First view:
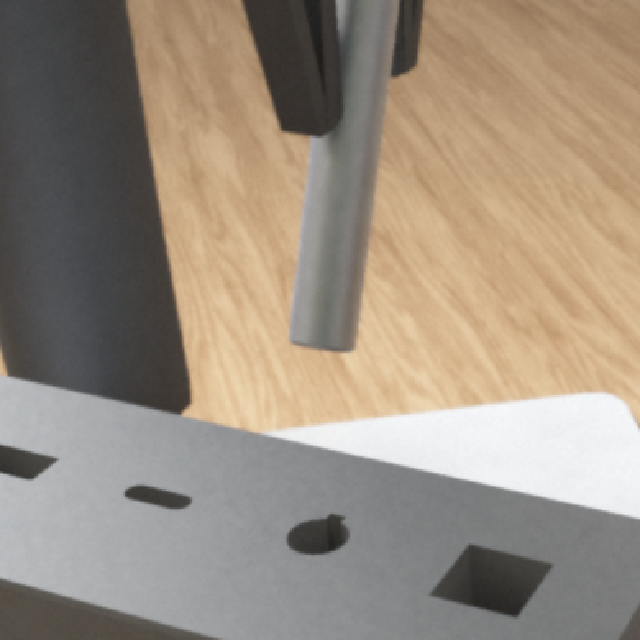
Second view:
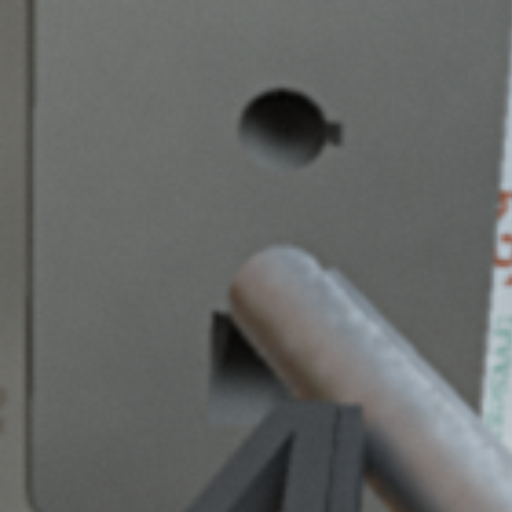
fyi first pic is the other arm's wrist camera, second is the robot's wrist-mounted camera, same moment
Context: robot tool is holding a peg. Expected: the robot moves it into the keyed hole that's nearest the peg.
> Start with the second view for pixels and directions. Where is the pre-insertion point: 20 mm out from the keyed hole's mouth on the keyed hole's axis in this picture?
[264, 213]
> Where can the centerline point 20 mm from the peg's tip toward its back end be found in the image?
[365, 395]
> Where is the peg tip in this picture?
[272, 289]
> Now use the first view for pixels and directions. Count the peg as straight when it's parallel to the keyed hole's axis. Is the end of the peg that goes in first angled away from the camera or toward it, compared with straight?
toward
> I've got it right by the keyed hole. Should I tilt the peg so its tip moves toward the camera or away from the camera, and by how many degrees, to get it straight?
Tip away from the camera, 22.7°
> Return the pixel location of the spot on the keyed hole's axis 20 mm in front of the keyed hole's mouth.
[301, 411]
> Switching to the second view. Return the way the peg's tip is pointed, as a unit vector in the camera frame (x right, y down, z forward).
[-0.44, -0.32, 0.84]
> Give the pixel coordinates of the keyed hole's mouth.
[283, 130]
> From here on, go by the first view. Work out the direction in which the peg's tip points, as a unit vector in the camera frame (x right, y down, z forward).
[-0.15, 0.96, 0.22]
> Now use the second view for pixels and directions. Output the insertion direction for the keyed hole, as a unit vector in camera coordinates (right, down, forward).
[0.00, -0.33, 0.94]
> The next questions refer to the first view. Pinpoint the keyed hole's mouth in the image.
[318, 536]
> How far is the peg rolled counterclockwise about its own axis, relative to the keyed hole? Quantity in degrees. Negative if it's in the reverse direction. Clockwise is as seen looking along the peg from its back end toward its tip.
4.2
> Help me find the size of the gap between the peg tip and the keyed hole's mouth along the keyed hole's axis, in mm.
29.0
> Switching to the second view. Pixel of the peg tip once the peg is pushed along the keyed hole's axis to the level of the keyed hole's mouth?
[298, 160]
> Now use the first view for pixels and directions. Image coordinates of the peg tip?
[321, 348]
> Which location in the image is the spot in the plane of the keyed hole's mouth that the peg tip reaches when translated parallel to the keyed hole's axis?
[343, 535]
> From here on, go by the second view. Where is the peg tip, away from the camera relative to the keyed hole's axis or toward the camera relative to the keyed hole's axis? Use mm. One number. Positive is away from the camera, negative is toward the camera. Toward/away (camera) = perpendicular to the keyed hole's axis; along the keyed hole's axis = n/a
2.8
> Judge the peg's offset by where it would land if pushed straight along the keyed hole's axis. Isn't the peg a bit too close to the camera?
No
